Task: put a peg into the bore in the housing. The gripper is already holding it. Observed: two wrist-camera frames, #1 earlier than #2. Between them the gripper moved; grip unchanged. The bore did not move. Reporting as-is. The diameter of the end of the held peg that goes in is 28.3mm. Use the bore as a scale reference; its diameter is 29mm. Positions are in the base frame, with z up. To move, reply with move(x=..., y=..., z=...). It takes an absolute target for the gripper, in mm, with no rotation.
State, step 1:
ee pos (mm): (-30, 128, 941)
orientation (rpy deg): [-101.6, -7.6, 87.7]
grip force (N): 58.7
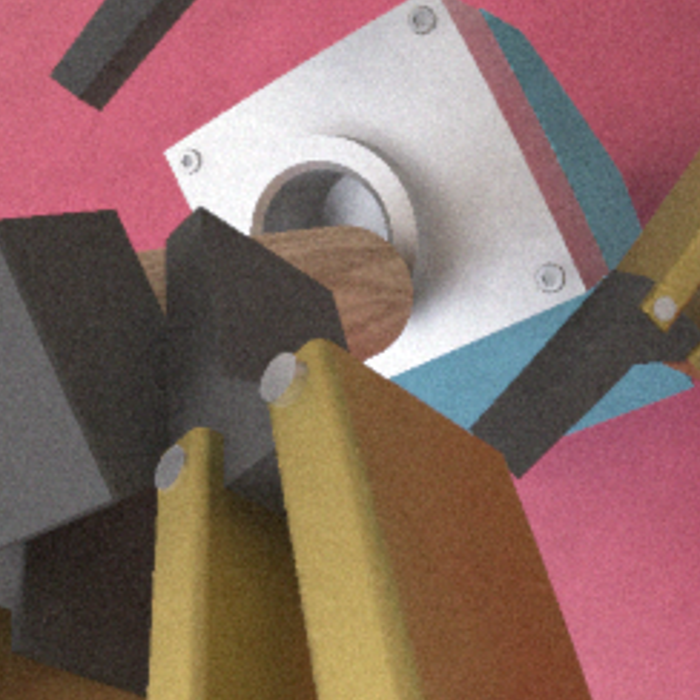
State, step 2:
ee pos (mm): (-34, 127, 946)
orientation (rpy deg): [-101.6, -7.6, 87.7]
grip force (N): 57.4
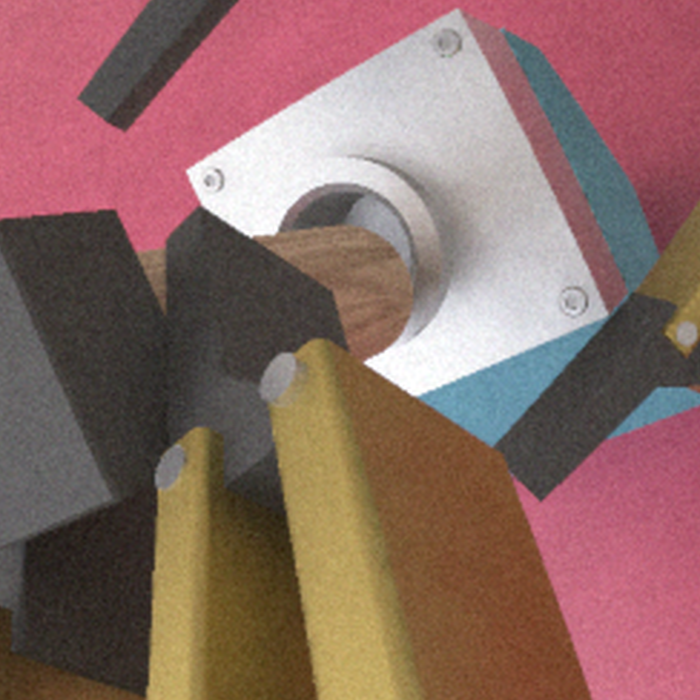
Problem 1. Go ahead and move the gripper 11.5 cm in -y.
move(x=-34, y=12, z=946)
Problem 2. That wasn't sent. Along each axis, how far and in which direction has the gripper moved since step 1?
(-4, -1, 5)
